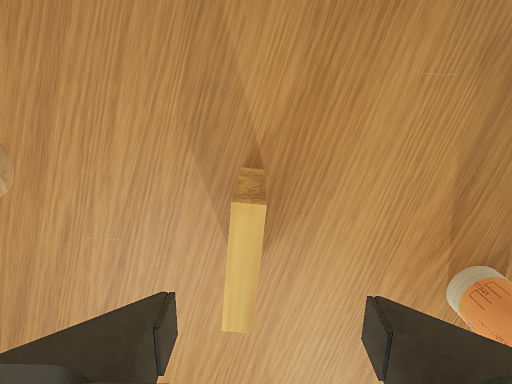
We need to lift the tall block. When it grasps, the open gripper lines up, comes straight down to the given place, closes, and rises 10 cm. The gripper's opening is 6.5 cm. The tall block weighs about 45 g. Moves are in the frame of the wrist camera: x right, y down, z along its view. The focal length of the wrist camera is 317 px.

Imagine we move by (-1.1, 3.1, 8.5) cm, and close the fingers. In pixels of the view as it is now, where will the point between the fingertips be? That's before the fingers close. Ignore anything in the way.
(246, 311)

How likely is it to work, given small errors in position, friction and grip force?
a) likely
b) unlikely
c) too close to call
c

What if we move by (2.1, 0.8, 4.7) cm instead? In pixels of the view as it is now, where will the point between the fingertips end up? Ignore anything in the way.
(307, 294)

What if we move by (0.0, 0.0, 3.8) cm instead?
(266, 283)

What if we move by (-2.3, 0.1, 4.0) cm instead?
(218, 284)

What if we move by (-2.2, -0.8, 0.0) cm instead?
(207, 291)

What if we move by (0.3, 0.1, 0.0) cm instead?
(279, 319)

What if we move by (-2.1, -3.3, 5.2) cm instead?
(223, 210)

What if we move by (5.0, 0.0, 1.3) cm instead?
(396, 302)
